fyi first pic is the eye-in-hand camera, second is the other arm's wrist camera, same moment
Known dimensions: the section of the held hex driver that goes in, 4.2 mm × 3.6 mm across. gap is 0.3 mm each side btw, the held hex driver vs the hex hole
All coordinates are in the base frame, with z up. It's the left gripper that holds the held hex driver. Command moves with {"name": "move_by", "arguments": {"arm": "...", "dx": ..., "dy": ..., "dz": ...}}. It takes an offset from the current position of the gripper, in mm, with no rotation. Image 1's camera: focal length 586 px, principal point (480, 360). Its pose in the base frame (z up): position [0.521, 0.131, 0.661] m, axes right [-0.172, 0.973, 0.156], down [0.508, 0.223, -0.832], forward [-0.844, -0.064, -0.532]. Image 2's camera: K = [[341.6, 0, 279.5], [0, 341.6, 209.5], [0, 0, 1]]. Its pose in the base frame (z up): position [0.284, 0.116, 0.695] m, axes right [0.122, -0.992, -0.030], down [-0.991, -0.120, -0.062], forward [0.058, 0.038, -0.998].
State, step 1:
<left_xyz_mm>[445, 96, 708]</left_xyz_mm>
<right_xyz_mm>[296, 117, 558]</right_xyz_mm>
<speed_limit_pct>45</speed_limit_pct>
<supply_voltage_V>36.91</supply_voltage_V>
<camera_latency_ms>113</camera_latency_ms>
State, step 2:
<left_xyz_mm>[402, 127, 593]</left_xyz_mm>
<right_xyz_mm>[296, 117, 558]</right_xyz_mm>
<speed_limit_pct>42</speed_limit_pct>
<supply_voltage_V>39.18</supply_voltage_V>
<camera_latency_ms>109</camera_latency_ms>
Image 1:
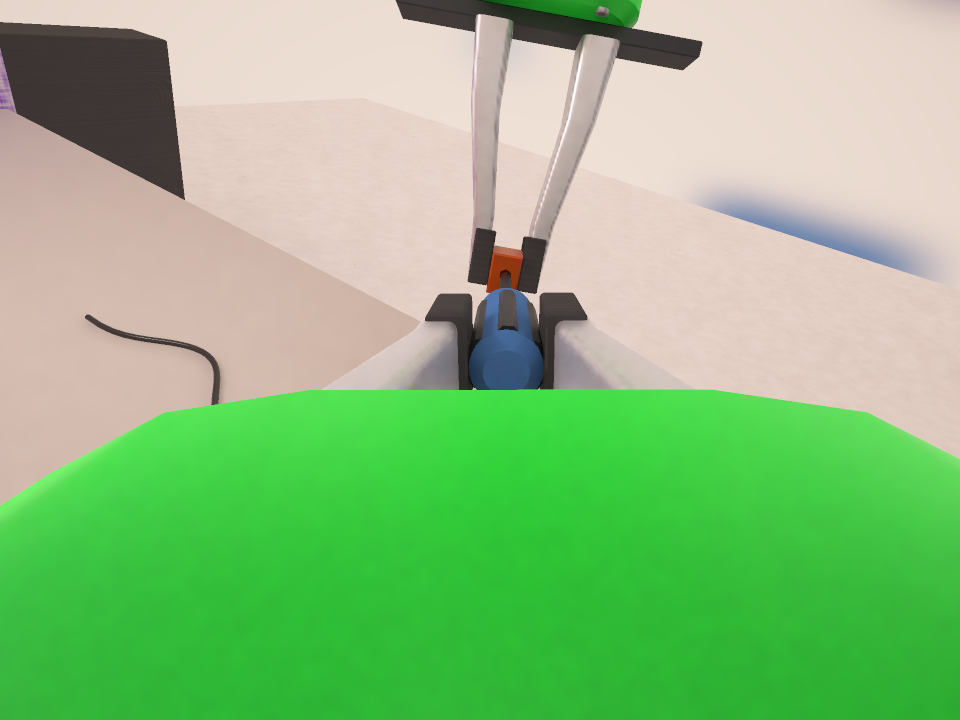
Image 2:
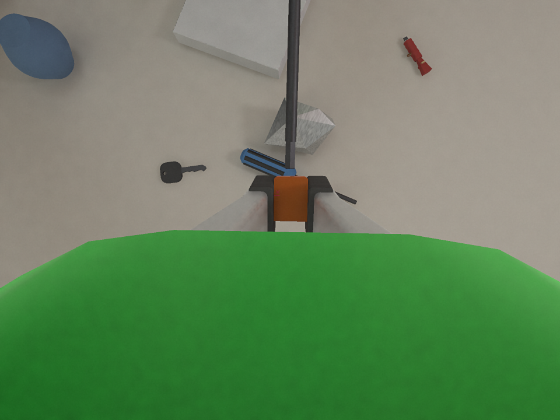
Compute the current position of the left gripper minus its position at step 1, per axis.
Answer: [-43, 31, -115]
